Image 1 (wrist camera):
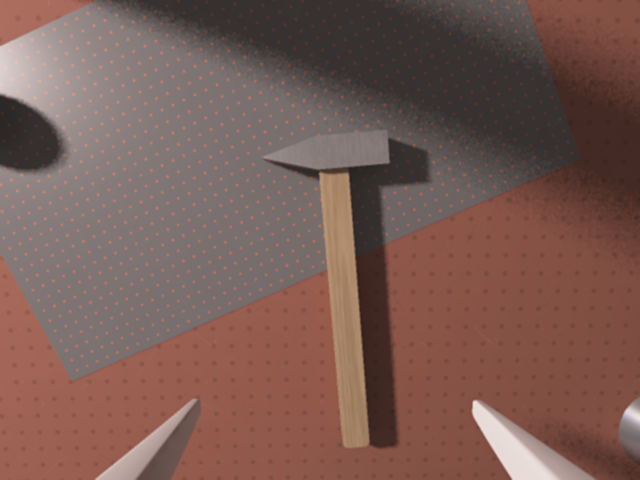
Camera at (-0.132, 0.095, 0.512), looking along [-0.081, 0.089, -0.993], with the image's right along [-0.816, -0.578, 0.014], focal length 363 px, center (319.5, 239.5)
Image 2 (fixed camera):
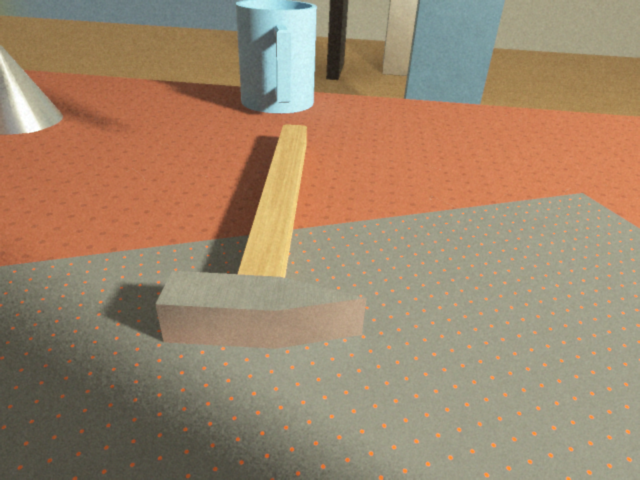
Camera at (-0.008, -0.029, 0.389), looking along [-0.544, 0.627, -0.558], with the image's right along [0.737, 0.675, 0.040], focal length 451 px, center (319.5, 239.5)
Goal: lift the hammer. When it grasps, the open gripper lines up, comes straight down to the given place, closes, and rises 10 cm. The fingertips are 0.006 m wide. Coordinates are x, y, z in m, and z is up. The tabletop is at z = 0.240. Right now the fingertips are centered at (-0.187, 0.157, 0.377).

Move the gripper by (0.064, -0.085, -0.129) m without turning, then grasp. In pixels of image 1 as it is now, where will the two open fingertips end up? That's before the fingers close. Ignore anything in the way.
(246, 162) and (397, 164)

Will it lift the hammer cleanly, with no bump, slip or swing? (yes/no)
yes
